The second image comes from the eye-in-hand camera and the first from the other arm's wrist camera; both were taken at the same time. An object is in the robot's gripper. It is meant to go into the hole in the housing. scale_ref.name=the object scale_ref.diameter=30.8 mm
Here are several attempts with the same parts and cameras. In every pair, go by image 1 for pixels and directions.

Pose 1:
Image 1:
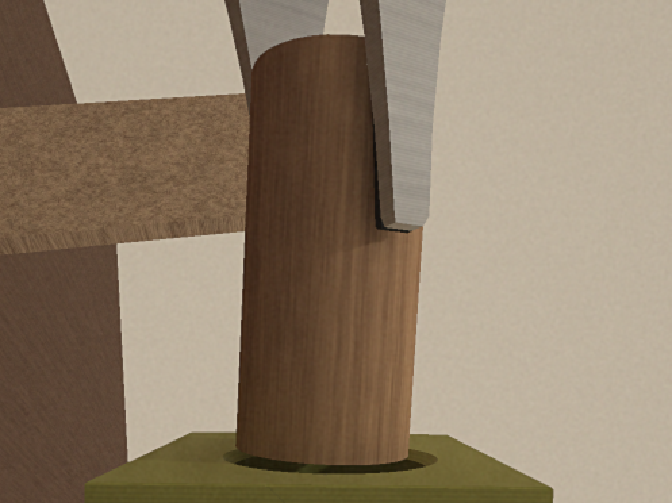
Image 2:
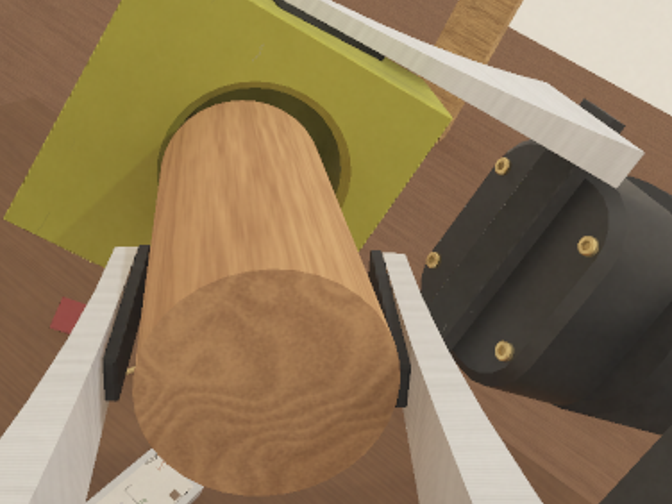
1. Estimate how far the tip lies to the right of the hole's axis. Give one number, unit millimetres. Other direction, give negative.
-1
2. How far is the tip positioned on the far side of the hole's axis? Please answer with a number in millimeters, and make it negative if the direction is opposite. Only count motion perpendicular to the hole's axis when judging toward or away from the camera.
2
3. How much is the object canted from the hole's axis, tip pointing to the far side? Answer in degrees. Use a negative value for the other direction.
1.7
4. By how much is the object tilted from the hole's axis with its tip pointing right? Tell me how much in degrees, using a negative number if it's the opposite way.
-2.5
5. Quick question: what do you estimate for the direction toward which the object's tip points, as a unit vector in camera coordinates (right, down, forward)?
[-0.05, 1.00, 0.07]

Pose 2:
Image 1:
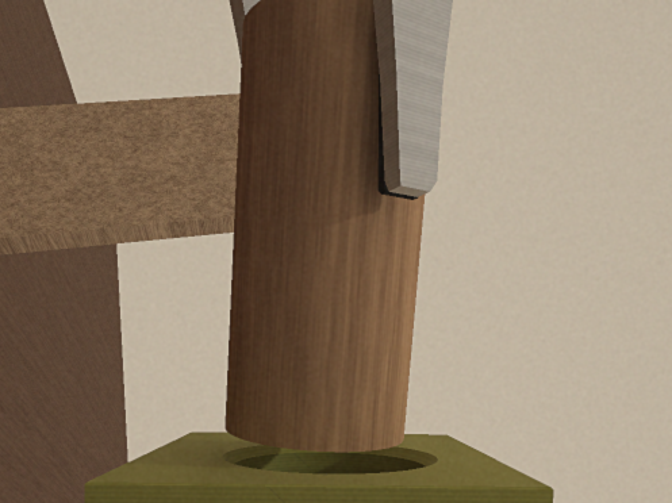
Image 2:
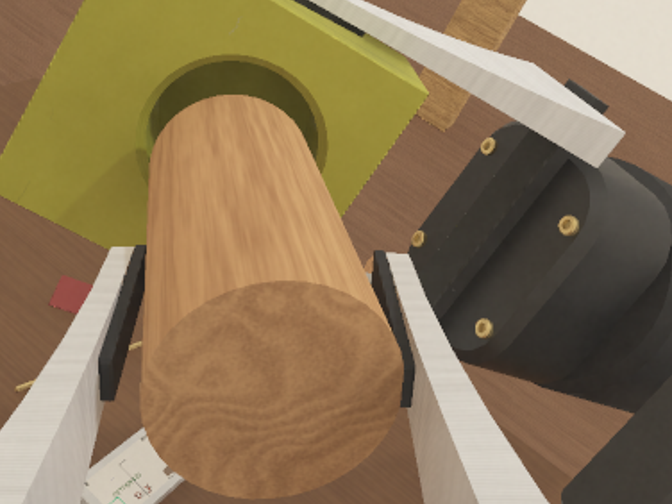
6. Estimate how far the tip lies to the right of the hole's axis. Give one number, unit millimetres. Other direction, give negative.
-3
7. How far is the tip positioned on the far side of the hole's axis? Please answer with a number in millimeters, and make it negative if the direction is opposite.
-1
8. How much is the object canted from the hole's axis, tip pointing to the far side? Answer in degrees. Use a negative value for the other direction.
5.3
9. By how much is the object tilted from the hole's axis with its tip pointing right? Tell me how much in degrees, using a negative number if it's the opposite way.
-3.2
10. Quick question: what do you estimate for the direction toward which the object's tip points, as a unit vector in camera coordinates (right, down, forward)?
[-0.07, 0.99, 0.14]

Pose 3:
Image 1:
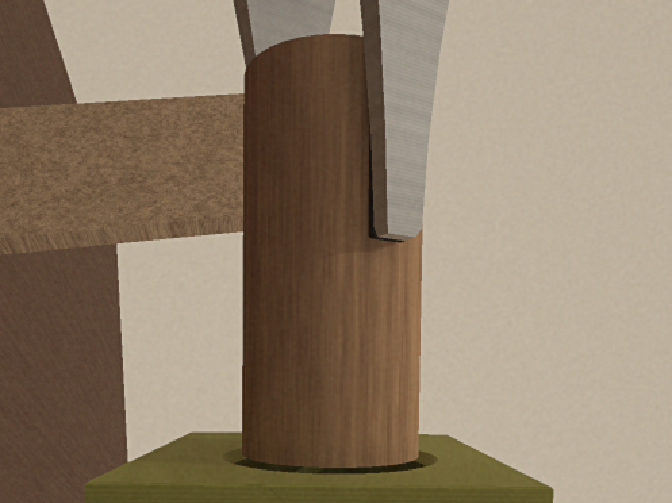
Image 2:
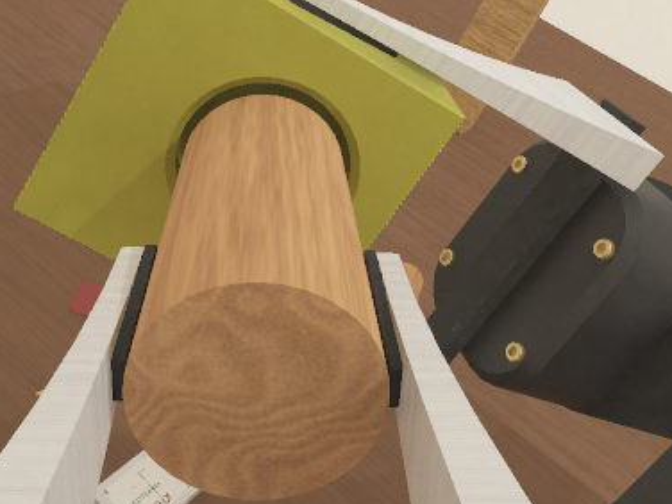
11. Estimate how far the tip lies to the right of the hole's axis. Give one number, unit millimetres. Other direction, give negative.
0
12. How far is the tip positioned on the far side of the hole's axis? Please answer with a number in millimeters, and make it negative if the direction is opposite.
0
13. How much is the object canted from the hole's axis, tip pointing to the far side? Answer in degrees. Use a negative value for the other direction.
0.0
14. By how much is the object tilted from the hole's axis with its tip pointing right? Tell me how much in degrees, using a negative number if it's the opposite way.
0.0
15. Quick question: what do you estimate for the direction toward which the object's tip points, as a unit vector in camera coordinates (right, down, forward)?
[-0.01, 1.00, 0.04]
